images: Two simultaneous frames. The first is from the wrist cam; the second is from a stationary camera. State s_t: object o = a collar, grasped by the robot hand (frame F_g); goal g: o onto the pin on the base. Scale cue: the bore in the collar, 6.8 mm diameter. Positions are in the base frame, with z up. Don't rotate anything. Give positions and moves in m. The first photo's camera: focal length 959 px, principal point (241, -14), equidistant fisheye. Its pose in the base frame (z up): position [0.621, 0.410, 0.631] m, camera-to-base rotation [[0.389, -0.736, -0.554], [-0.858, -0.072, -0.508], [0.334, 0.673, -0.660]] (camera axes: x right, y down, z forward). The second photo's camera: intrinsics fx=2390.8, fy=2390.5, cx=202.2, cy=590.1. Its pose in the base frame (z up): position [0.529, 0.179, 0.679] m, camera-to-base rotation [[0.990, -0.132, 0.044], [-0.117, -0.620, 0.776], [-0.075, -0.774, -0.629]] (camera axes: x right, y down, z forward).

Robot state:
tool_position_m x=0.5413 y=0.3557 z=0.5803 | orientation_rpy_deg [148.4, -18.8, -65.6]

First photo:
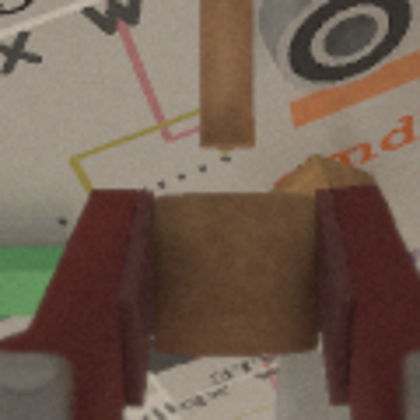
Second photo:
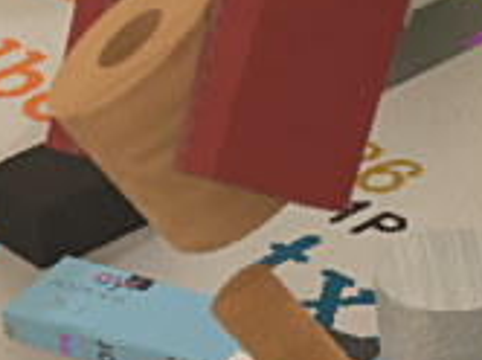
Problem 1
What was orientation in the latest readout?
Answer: [148.4, -18.8, -65.6]
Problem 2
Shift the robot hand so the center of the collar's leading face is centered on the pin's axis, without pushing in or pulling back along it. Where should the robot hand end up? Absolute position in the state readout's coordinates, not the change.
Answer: x=0.5358 y=0.3528 z=0.5769
